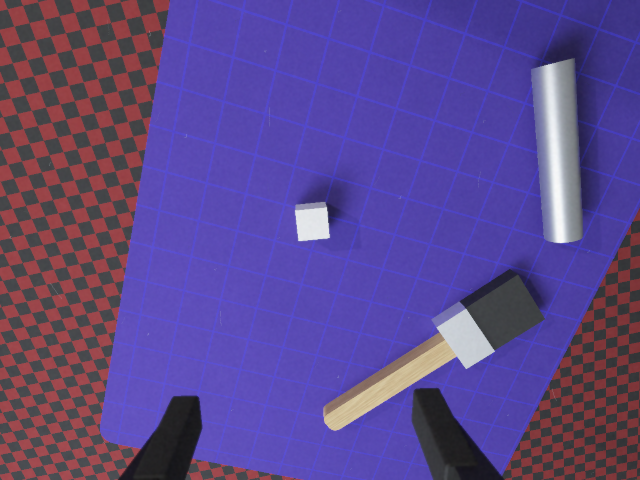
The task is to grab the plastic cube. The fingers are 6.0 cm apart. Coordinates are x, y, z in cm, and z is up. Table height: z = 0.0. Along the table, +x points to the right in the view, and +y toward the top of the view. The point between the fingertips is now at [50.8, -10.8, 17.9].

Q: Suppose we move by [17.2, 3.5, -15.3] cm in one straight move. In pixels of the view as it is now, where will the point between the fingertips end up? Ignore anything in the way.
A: [565, 194]

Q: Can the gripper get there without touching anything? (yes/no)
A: yes

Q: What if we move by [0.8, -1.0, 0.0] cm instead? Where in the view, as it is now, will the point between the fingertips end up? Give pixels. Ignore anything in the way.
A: [336, 437]

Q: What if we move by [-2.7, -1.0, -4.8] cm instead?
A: [241, 349]
